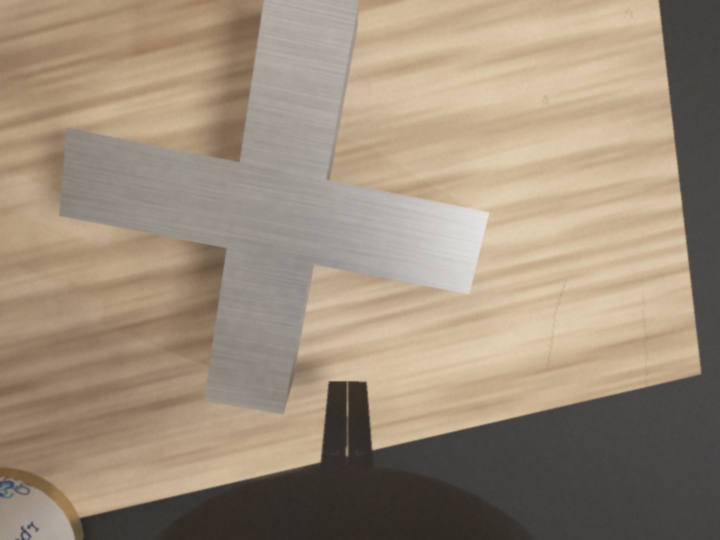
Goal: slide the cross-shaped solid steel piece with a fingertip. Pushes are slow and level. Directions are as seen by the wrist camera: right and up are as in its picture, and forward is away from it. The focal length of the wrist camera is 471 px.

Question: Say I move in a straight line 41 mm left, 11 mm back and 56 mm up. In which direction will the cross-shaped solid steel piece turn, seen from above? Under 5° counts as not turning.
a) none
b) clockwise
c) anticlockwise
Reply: b
